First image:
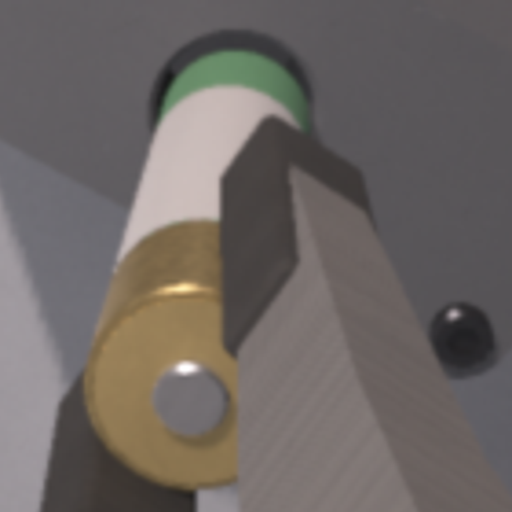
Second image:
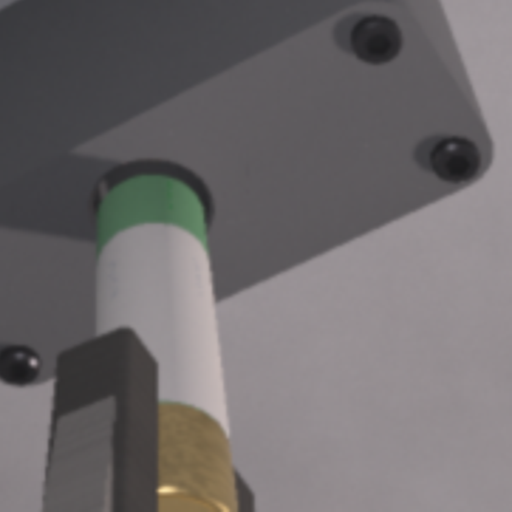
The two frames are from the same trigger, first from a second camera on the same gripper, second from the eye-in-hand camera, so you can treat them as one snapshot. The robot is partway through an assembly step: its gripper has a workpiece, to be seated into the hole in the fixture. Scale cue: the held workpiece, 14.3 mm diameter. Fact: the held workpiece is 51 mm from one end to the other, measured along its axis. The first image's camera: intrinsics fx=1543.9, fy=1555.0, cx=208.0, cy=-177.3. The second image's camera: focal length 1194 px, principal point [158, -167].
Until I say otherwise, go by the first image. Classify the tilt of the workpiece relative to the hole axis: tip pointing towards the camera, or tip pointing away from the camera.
away

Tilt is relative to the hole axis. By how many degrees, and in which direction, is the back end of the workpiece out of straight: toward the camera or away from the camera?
2°, toward the camera

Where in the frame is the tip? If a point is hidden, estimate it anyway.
[236, 121]

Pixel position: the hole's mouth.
[235, 113]

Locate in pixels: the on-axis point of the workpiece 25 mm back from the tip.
[218, 230]

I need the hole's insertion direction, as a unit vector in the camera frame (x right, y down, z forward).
[-0.02, -0.18, 0.98]

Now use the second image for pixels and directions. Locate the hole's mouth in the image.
[151, 209]

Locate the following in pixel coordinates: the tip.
[150, 218]

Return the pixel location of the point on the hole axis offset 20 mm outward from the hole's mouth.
[146, 323]

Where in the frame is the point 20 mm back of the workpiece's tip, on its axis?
[155, 324]

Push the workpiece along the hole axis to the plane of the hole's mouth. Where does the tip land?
[150, 209]

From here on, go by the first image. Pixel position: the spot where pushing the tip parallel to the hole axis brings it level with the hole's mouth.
[235, 114]

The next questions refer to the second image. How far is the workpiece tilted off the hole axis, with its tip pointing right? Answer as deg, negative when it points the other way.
-3
